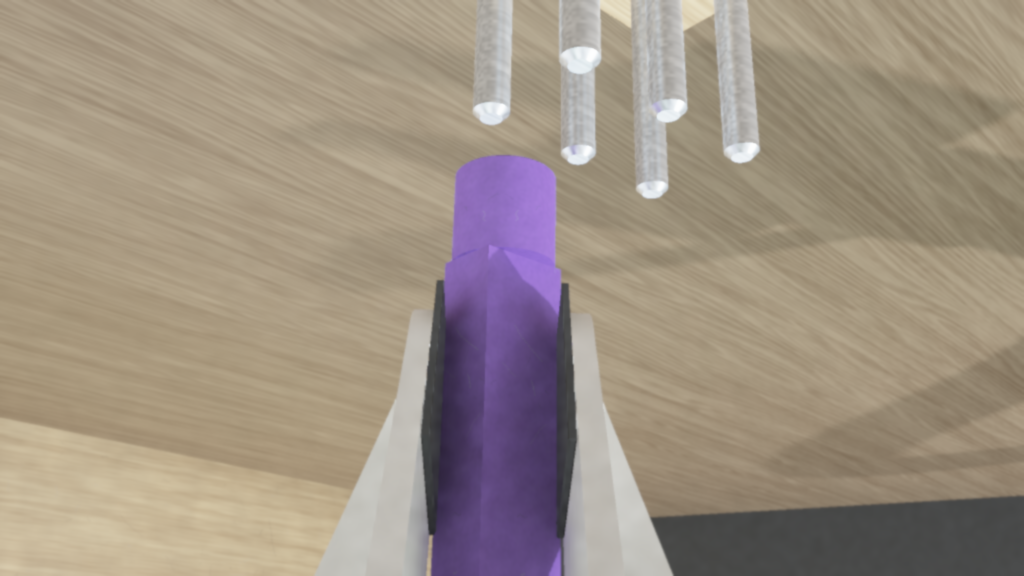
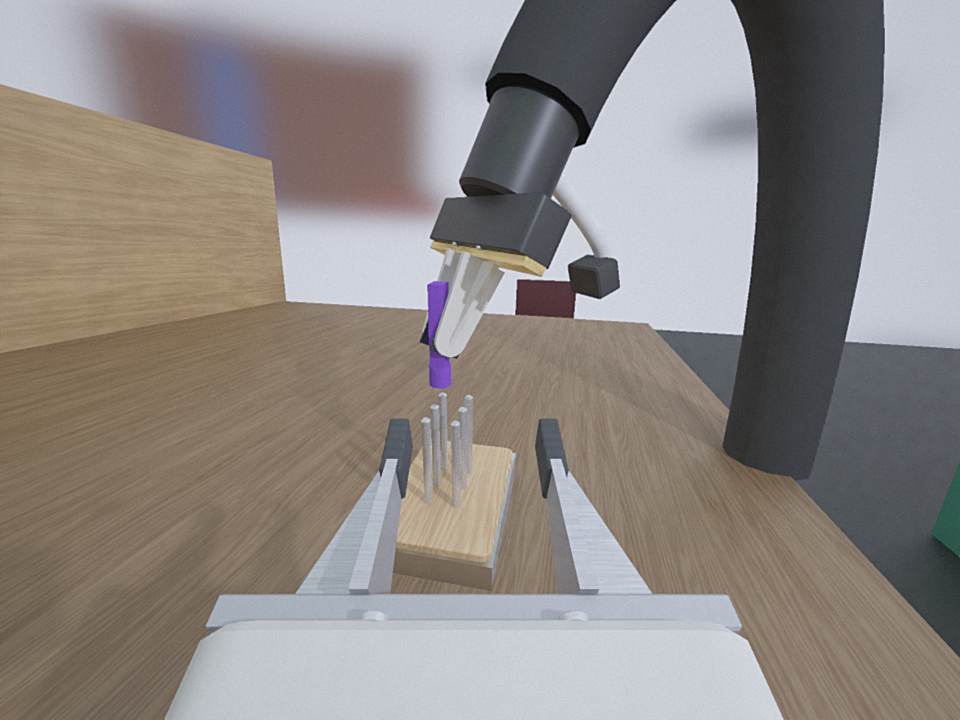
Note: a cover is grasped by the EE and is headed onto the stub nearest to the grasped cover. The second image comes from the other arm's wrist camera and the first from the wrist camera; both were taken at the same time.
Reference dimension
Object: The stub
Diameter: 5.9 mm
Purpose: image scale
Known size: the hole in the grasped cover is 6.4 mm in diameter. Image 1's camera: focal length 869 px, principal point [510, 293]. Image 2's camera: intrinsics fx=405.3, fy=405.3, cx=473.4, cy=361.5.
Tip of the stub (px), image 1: [491, 118]
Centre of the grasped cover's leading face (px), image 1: [505, 178]
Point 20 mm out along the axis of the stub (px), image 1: [487, 234]
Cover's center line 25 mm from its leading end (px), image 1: [501, 329]
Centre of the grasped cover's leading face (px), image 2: [440, 384]
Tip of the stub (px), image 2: [442, 393]
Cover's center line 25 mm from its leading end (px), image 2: [439, 351]
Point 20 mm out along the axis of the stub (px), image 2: [442, 368]
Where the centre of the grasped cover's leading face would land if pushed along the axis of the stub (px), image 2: [440, 395]
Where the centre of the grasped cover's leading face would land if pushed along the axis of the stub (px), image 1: [506, 127]
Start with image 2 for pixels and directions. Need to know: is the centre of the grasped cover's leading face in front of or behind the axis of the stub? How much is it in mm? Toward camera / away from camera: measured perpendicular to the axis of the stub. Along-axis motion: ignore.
3.4 mm in front
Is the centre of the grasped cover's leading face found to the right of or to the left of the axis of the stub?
Left
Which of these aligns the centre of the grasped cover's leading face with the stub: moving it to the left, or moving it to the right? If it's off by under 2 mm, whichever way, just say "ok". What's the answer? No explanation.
ok
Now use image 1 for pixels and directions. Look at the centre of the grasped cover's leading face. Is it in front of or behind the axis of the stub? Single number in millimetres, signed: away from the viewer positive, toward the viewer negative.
2.6
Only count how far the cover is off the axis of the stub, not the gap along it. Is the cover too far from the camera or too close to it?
Too far from the camera, by 2.6 mm.
